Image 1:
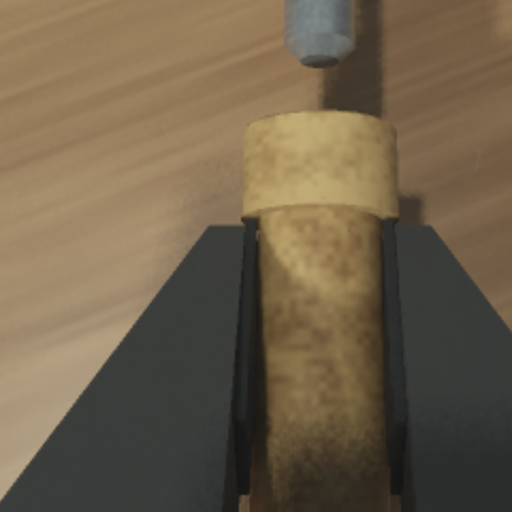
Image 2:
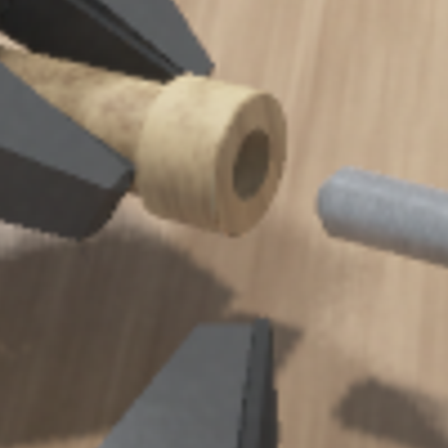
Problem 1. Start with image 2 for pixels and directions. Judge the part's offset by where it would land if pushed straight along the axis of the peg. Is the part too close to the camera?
Yes.
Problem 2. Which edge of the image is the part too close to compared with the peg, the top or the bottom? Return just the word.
top
